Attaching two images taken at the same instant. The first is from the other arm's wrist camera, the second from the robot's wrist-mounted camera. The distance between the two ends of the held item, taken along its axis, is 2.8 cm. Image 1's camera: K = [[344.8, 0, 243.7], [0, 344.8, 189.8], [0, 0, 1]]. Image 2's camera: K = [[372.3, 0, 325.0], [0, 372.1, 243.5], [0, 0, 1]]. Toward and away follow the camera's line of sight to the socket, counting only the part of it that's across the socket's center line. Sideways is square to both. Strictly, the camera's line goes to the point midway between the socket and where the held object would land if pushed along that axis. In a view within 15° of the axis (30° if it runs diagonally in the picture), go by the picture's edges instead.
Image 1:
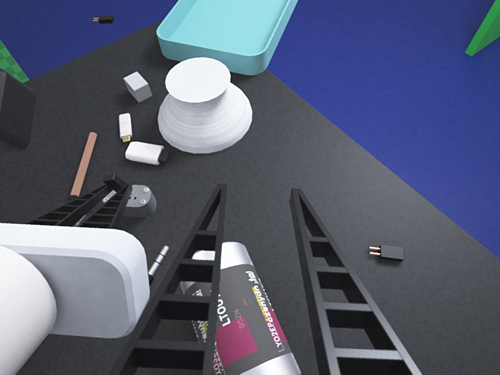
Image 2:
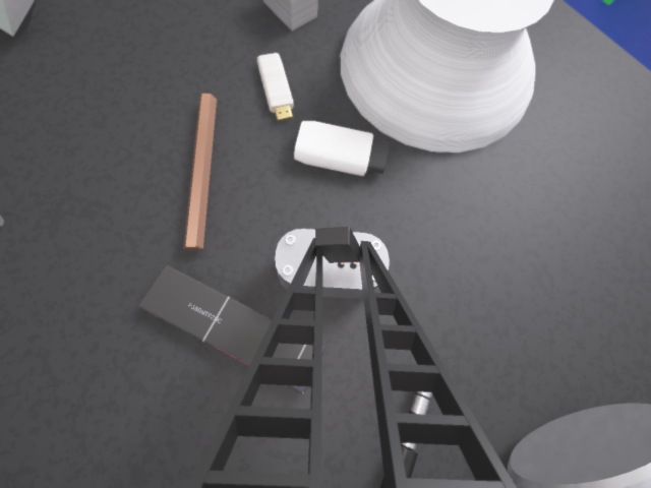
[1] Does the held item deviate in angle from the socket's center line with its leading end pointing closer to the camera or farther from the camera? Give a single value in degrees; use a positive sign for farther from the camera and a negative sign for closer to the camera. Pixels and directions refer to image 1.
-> -12.3
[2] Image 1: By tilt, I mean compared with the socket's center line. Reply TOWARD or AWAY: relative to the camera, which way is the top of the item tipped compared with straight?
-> AWAY
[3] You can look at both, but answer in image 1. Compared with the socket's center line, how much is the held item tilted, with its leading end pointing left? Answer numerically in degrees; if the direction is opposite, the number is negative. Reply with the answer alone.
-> -13.6
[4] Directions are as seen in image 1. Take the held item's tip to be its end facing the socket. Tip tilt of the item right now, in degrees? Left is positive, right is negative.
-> -13.6°
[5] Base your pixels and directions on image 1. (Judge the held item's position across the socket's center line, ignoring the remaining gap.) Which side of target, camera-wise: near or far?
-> Near.
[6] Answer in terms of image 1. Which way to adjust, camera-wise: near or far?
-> Far.
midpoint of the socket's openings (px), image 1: (132, 197)
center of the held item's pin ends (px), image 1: (128, 194)
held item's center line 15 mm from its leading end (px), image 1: (118, 185)
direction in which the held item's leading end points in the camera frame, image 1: [0.35, 0.51, 0.79]
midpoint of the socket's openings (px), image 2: (347, 265)
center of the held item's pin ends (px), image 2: (349, 261)
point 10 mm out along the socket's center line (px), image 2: (350, 258)
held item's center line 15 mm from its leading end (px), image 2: (341, 249)
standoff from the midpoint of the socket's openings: 8.5 mm
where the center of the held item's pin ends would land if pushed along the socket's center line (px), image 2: (346, 267)
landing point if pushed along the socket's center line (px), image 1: (131, 198)
